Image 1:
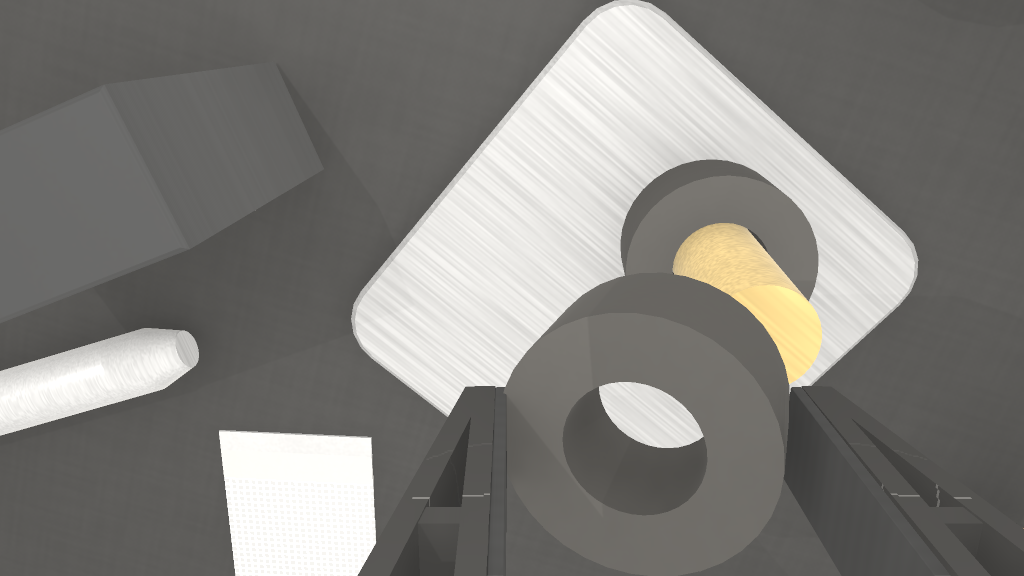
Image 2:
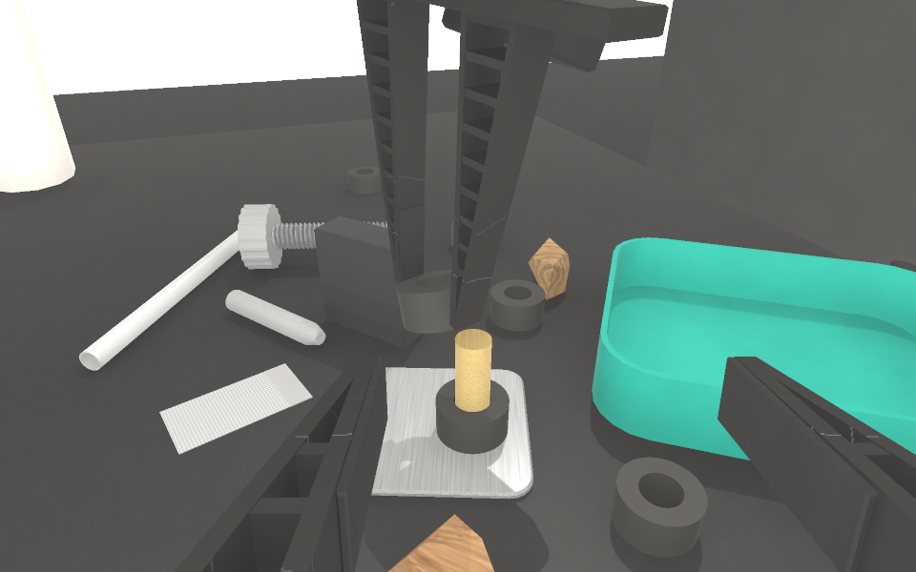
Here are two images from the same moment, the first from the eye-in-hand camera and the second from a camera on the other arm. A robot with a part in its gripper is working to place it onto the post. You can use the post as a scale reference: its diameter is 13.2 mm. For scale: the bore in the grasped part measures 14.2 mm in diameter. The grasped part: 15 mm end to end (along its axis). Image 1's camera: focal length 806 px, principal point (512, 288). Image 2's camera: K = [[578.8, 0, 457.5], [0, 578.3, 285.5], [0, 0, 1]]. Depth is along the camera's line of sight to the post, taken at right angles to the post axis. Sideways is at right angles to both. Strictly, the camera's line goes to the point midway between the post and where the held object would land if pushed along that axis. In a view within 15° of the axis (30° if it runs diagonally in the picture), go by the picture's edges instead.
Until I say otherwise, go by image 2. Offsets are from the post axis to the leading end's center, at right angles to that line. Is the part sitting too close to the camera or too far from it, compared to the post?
Too far
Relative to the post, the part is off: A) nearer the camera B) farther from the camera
B
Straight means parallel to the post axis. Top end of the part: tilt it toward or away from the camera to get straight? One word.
toward
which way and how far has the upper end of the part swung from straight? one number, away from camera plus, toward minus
+13°
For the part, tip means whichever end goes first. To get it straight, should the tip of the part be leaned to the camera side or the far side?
Lean it 13° to the far side.
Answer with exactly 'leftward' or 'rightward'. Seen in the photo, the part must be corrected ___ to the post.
rightward
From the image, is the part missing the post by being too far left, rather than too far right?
Yes
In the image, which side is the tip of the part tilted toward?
Right
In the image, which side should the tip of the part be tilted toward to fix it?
Left
